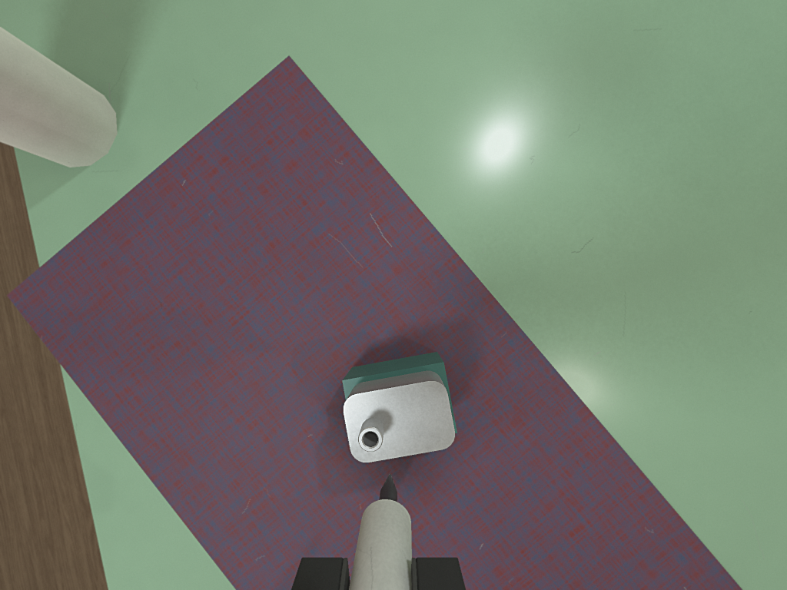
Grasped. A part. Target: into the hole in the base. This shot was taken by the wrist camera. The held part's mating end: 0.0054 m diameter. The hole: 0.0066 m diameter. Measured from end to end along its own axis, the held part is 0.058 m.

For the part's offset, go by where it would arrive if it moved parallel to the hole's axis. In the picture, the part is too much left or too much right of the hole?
Too much right
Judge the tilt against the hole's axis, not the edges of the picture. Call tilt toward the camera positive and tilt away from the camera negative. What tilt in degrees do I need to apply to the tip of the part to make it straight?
-5.0°
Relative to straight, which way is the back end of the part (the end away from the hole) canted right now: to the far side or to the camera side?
Far side
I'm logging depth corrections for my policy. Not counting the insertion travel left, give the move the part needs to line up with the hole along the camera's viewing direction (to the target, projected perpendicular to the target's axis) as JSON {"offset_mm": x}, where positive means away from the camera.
{"offset_mm": 2}
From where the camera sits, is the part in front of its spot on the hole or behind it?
in front
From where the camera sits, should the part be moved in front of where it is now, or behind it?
behind
